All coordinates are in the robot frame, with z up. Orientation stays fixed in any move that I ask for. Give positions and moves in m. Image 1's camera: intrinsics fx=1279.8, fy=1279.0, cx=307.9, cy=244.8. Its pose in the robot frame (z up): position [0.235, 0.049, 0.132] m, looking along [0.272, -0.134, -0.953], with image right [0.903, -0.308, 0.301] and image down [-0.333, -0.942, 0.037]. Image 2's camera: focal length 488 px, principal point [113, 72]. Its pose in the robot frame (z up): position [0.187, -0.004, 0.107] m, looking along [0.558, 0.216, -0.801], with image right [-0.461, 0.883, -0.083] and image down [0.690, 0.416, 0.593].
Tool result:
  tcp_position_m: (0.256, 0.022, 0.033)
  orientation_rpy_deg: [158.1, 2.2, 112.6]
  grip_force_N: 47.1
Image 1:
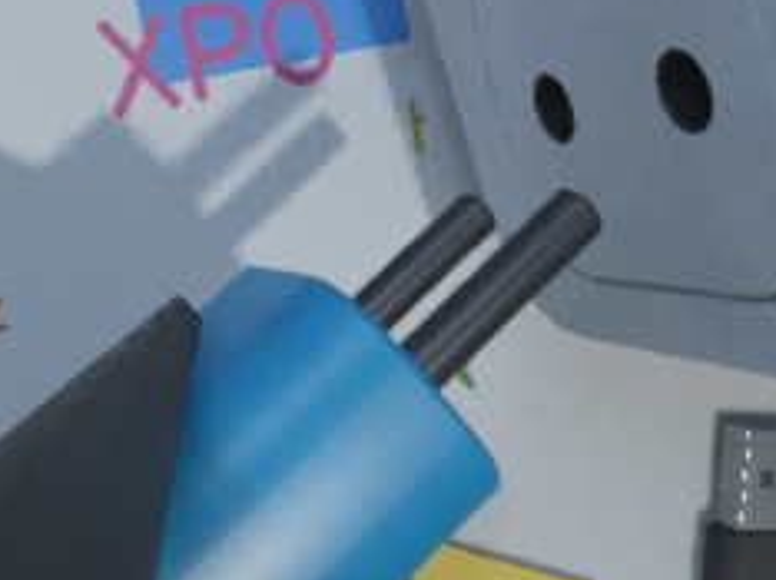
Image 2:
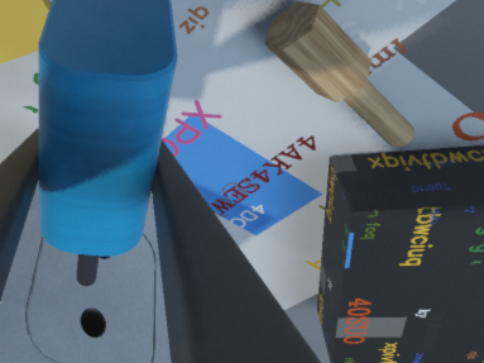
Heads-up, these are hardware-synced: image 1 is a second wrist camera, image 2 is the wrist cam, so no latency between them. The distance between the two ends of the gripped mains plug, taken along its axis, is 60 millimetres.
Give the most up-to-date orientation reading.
[158.1, 2.2, 112.6]
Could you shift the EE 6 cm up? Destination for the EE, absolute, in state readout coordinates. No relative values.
(0.256, 0.022, 0.093)
